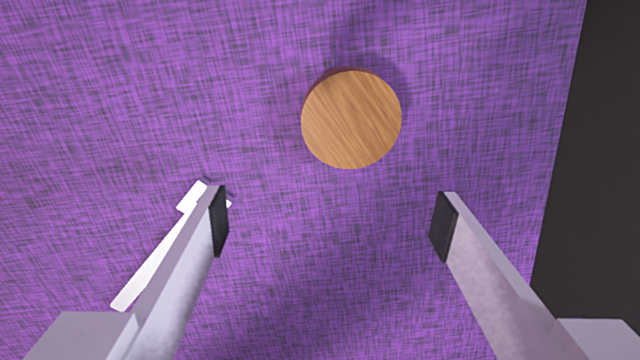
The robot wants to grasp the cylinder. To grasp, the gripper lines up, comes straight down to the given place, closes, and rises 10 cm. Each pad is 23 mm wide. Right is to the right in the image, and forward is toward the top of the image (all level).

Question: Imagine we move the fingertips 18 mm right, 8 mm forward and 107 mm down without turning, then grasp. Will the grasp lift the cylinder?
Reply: Yes.

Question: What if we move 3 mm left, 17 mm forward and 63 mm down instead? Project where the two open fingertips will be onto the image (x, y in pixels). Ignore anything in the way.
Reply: (244, 123) and (396, 128)

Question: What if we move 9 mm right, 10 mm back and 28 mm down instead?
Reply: (260, 196) and (429, 200)

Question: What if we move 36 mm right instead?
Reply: (314, 207) and (516, 213)

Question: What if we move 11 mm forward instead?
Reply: (224, 185) and (436, 191)
